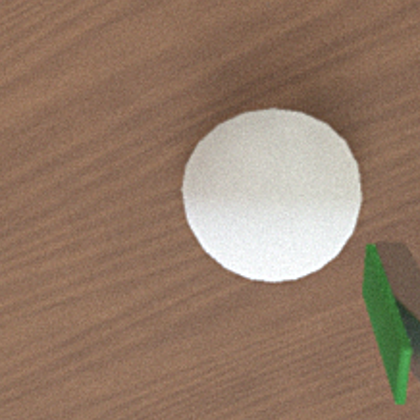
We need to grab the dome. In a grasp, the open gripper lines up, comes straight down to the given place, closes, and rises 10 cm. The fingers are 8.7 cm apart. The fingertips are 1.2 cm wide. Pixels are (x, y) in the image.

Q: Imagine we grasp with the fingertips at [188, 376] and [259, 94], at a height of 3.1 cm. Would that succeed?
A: No
